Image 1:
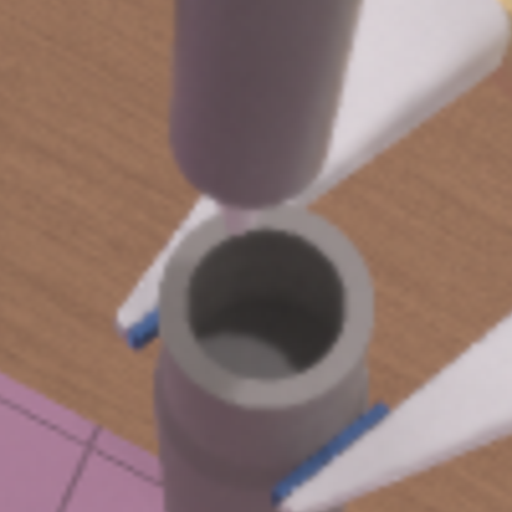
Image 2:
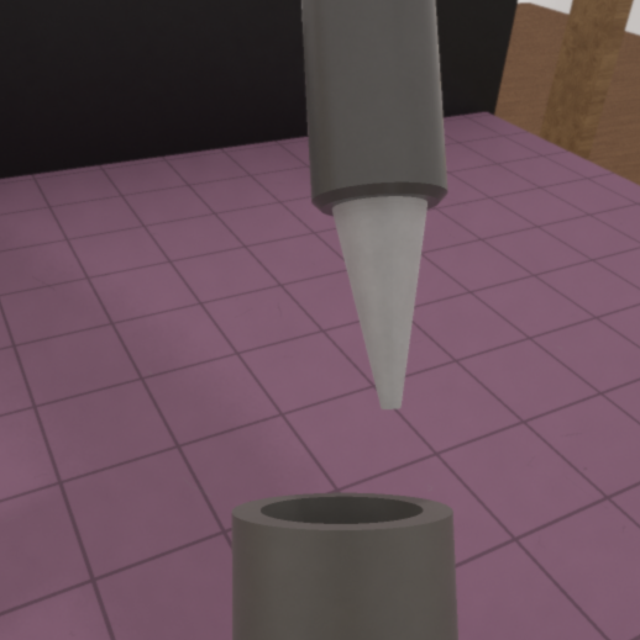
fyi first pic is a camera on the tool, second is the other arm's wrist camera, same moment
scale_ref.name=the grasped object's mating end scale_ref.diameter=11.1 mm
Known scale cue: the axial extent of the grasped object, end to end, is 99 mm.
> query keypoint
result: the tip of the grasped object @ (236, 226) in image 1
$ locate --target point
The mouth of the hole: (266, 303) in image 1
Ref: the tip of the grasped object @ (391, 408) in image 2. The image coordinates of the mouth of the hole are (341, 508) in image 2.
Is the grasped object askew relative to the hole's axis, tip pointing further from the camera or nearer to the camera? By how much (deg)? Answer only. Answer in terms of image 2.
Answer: further, 2.1°

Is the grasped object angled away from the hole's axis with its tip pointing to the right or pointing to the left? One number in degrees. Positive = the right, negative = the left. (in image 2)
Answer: 1.5

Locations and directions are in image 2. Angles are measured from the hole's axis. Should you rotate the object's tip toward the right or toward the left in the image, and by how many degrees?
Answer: Toward the left, 1.5°

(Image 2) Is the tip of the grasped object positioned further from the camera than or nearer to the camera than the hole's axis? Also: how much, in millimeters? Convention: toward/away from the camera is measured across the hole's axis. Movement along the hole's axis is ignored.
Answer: 0 mm
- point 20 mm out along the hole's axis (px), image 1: (270, 238)
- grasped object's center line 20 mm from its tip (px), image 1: (247, 151)
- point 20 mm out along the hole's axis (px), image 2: (336, 331)
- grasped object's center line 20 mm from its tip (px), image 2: (381, 234)
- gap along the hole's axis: 11 mm
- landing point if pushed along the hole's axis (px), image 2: (394, 509)
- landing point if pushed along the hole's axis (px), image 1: (236, 263)

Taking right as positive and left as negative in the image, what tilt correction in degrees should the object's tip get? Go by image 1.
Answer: 2.6°

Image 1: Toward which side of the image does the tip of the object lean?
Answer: Left
